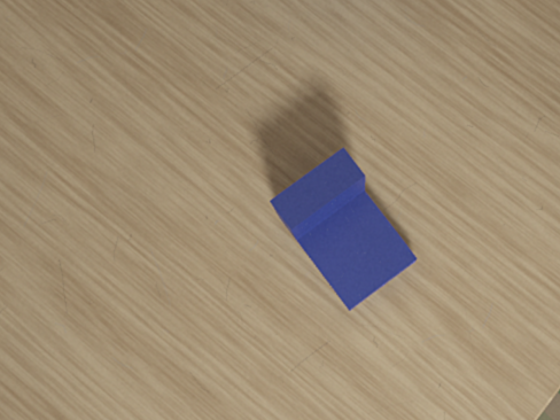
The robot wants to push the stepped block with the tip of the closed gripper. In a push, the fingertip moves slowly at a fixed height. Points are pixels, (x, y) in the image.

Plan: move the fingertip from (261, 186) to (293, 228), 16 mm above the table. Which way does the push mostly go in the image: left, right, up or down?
down

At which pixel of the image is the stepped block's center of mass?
(336, 221)

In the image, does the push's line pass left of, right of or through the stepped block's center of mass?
Left of it

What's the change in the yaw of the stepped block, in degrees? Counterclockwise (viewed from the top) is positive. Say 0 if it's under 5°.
23
